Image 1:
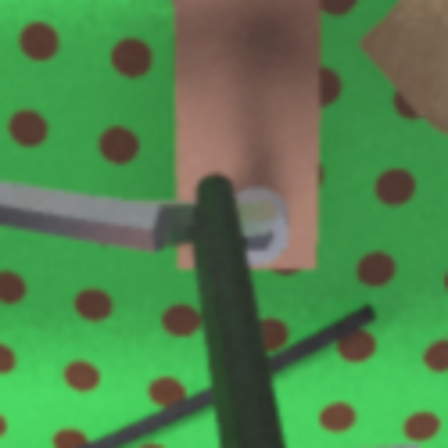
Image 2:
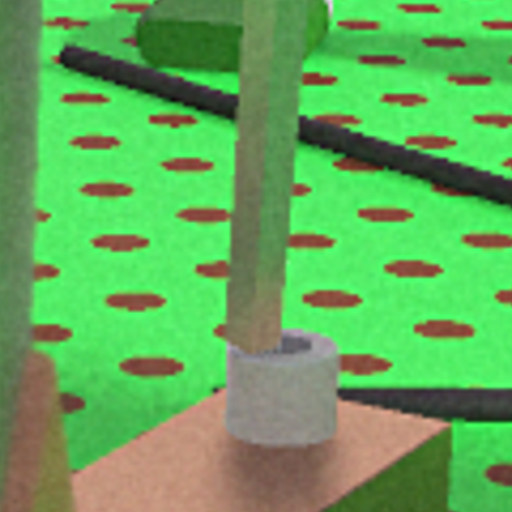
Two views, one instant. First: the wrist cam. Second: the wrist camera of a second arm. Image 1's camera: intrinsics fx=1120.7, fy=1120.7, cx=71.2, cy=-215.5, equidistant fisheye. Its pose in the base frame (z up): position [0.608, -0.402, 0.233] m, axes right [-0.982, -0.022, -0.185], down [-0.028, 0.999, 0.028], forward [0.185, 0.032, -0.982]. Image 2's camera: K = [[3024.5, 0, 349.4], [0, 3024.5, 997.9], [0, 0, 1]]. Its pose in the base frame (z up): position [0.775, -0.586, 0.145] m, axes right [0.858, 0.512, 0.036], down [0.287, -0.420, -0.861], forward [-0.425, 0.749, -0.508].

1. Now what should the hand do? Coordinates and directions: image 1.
Swing the held component's rear end 15° to the right and 21° further from the camera, pivoting on its tip. Twist it 4° anticlockwise, as seen from its rear end. Shift the held component 0.7 mm to the left and 5.2 mm further from the camera. Then guide it straight in.
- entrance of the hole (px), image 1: (255, 236)
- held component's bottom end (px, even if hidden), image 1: (260, 216)
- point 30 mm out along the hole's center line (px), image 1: (249, 312)
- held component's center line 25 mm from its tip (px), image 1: (219, 219)
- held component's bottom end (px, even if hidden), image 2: (252, 334)
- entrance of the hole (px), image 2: (282, 344)
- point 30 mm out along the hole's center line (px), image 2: (290, 63)
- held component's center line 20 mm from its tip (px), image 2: (262, 190)
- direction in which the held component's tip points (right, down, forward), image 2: [-0.08, 0.55, 0.83]
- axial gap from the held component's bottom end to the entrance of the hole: 2.3 mm
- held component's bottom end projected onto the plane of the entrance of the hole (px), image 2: (252, 355)
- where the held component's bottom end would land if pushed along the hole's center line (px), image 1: (261, 211)
